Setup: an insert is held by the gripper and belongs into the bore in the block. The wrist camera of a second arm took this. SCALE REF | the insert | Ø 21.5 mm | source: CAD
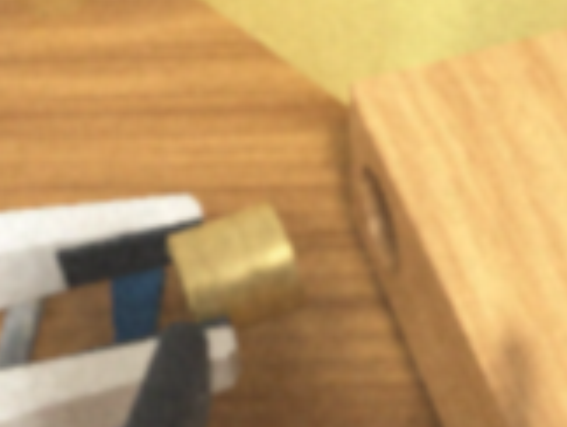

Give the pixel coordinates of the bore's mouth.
[380, 222]
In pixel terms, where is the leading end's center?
[285, 254]
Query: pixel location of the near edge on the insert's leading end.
[292, 253]
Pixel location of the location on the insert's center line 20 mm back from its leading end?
[185, 291]
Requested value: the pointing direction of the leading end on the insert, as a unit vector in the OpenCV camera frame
[0.92, -0.34, 0.19]
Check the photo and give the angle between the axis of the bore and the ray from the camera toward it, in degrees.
78.1 degrees
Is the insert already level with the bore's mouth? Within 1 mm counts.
No
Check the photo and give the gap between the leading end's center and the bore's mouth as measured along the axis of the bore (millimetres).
19.3 mm
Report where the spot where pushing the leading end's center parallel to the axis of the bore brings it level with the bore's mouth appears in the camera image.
[380, 228]
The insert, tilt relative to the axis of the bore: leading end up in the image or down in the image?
Up
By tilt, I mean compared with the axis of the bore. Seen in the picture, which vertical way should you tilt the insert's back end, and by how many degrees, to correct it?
Up, 5.1°
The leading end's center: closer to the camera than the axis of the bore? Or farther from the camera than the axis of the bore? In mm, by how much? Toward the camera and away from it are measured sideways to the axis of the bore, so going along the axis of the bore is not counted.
Hard to tell from this view: somewhere between 3.0 mm closer and 11.0 mm farther. A closer look or another angle would help.
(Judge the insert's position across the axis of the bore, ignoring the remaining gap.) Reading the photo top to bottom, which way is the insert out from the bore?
Toward the bottom
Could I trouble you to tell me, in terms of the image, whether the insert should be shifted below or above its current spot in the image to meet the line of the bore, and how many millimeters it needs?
Above, 1.2 mm
